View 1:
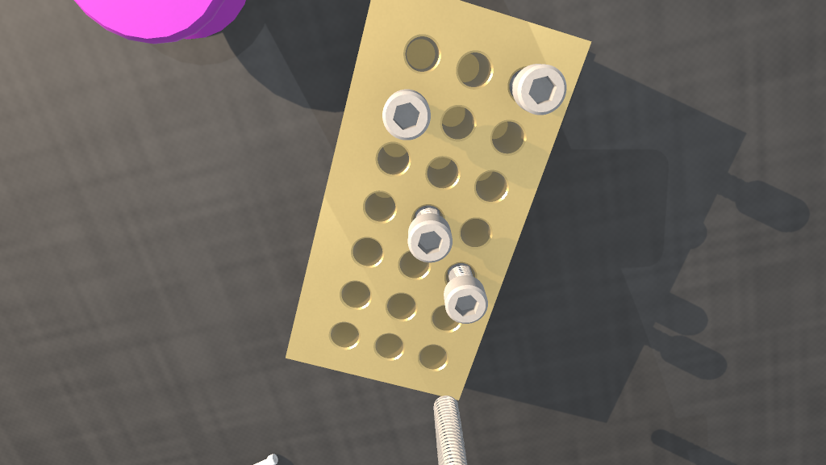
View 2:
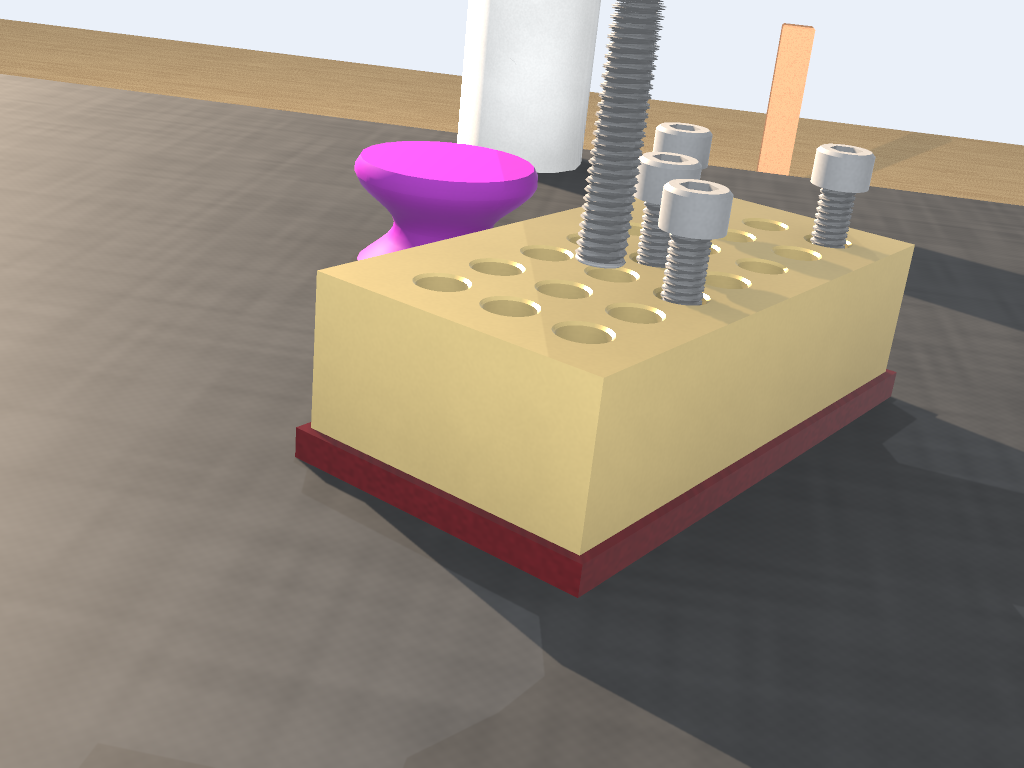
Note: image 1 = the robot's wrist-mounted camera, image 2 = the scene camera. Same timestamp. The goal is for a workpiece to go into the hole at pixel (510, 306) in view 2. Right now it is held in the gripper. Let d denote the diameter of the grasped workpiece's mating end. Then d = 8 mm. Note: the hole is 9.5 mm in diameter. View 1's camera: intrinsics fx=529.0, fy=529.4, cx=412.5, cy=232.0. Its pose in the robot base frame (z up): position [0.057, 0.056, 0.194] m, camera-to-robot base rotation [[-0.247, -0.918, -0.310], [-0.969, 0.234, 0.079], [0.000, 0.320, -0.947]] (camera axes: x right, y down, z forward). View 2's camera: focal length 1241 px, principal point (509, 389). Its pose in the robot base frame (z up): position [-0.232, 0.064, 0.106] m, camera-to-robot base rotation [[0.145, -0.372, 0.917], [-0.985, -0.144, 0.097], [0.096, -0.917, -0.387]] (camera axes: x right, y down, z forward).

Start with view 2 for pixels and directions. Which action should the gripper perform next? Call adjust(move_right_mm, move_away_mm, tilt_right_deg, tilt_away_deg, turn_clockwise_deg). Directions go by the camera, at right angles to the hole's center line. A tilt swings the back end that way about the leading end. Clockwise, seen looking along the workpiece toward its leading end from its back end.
adjust(-13.5, 17.7, -1, -2, 0)

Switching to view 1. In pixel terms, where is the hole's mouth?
(389, 347)

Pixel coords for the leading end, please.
(445, 405)

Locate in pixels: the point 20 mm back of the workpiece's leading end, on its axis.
(450, 448)

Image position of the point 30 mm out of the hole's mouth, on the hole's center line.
(384, 402)

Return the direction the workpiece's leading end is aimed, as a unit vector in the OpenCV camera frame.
[-0.01, -0.29, 0.96]

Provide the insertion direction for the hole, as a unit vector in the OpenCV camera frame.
[0.00, -0.32, 0.95]

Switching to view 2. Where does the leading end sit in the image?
(599, 261)

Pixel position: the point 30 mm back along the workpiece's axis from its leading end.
(630, 61)

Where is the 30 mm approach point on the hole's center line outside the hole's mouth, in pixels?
(528, 131)

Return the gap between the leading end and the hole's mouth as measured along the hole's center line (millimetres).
14.9 mm

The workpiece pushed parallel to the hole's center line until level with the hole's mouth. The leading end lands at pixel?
(588, 351)

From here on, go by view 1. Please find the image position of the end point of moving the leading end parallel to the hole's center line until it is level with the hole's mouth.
(443, 378)
